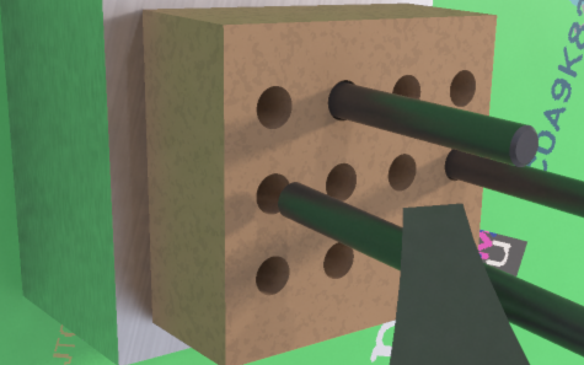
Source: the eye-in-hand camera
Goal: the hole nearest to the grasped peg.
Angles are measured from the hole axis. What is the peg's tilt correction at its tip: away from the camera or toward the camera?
The tip needs 8° away from the camera.
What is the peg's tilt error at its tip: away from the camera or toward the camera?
The tip is off by 8° toward the camera.
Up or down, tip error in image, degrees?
Up 2°
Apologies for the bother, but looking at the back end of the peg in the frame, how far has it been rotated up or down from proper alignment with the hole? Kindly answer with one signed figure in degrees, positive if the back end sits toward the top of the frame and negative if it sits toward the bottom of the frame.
-2°
